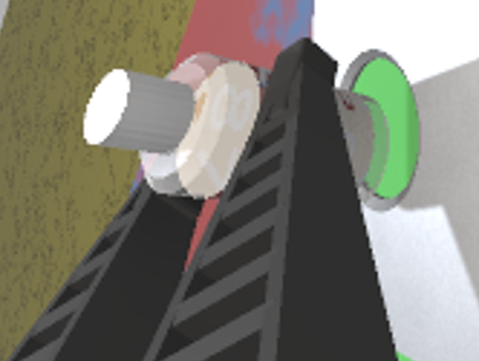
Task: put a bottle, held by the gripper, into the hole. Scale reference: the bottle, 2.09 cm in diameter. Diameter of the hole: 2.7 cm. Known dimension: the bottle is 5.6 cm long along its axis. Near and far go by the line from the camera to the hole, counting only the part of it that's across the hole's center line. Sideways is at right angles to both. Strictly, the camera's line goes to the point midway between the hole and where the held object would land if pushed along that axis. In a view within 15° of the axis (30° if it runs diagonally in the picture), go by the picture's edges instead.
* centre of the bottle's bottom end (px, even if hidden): [357, 152]
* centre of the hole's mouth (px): [374, 127]
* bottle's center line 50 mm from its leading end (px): [139, 111]
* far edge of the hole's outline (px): [340, 134]
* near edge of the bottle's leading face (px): [388, 149]
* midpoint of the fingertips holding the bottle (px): [252, 96]
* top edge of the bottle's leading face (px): [359, 107]
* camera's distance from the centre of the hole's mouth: 16.9 cm
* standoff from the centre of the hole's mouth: 5.6 mm
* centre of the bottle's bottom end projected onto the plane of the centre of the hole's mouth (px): [379, 147]
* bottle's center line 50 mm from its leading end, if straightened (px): [89, 207]

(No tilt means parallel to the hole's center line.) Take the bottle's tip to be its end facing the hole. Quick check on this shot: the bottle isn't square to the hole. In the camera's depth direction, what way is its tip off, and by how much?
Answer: Away from the camera, 14°

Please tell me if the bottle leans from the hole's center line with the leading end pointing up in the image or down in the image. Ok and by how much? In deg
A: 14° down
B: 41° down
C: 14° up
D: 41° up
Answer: A

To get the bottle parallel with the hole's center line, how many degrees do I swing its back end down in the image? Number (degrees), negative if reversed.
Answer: 14

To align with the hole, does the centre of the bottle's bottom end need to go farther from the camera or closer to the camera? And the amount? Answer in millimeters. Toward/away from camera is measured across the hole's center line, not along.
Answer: farther, 1.1 mm
